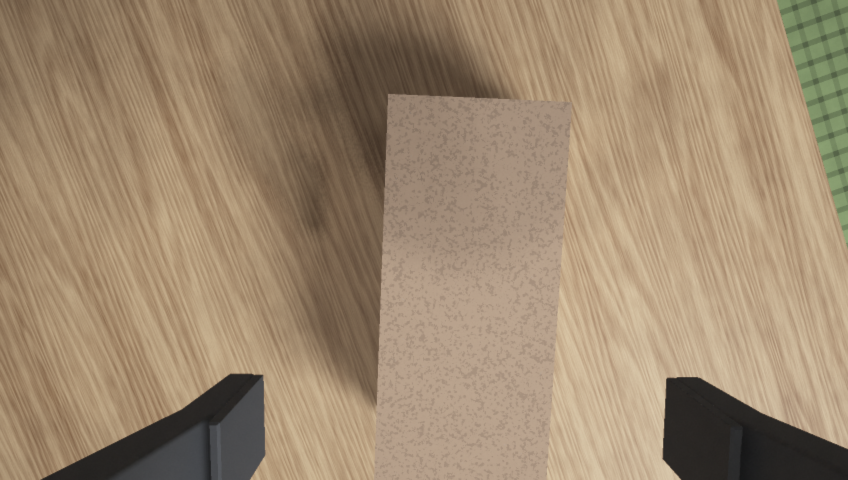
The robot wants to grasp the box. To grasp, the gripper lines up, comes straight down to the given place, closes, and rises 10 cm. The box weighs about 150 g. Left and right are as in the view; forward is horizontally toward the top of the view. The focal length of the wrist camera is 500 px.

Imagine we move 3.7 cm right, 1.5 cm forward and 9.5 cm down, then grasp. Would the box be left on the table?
Yes

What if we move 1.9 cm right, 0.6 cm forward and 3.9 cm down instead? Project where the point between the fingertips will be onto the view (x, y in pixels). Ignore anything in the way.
(512, 348)

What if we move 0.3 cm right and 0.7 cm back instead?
(474, 441)
